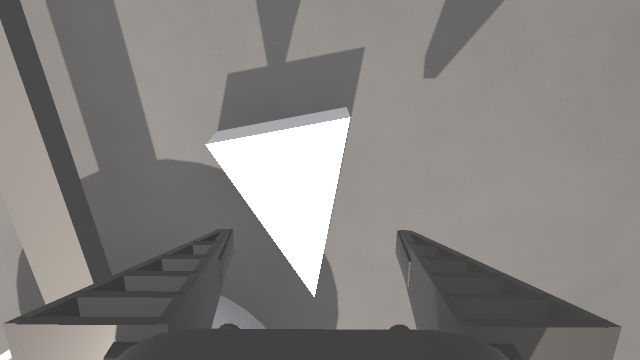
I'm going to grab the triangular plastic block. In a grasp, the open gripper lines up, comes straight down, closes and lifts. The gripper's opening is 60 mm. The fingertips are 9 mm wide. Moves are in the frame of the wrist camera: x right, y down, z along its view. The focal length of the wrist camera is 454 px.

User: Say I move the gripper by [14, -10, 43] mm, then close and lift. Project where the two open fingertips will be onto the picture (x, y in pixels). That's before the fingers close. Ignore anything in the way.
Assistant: [282, 206] and [411, 207]

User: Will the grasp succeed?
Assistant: No

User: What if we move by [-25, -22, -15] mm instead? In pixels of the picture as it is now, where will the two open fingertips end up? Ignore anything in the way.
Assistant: [151, 180] and [329, 181]

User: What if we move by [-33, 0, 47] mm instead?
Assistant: [183, 227] and [309, 228]

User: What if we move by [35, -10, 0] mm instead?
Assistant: [328, 214] and [490, 215]
